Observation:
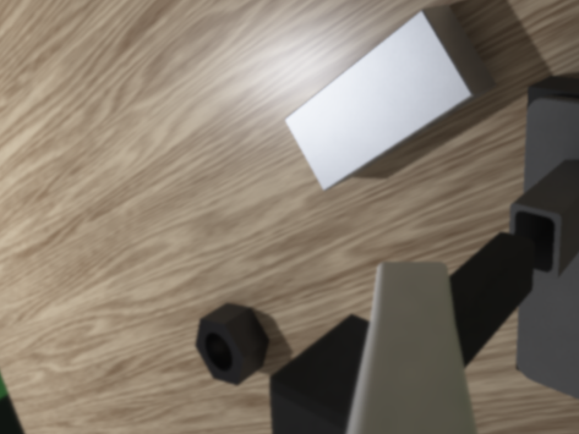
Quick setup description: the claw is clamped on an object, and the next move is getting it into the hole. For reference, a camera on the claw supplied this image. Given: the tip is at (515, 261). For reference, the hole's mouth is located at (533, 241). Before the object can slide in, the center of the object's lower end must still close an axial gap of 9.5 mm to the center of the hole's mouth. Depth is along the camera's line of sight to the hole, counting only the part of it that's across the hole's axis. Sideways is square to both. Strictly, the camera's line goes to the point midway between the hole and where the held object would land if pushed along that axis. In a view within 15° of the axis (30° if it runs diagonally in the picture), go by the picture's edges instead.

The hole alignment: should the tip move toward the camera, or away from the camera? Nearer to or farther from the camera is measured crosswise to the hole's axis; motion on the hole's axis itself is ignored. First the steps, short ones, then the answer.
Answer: Tip at (515, 261), hole at (533, 241)
Gap along the axis ≈ 9.5 mm
Pushed straight in, it lands at (531, 244)
Its miss has a component of 3.4 px away from the camera
Scale that way ≈ 3.52 px/mm
Offset = 3.4 / 3.52 = 1.0 mm
Answer: toward
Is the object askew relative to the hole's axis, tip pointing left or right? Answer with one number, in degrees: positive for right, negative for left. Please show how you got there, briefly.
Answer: Tip at (515, 261)
20 mm back along its center line: (474, 303)
If it were straight, that would be at (474, 303)
The difference has a component of 0.3 px left
At about 5.29 px/mm, that's 0.3 / 5.29 = 0.1 mm
Its back end leans asin(0.1 / 20) = 0° that way
Answer: 0
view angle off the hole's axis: 33°
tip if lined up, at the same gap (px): (517, 258)
